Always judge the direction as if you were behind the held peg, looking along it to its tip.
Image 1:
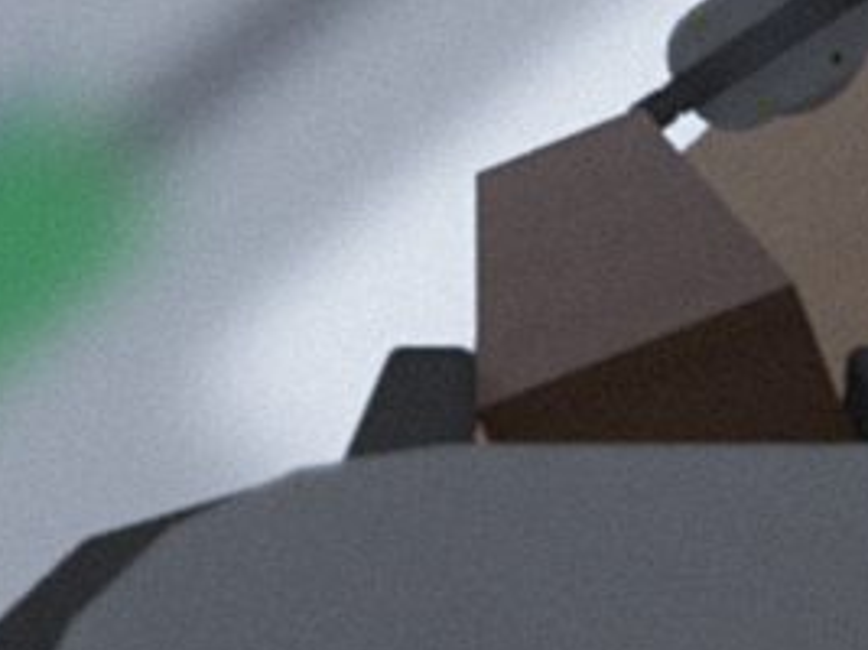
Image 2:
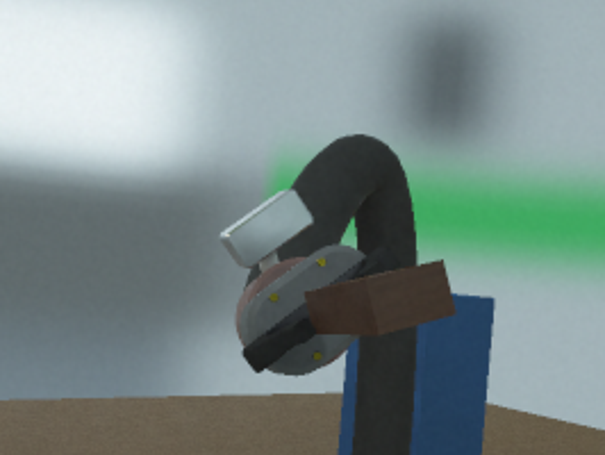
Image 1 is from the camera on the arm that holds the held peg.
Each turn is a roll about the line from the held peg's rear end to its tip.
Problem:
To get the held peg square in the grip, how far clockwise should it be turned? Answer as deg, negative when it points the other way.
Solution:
22
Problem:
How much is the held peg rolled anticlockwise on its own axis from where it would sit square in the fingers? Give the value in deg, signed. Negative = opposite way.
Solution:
22
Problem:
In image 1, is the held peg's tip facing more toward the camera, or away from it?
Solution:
Away
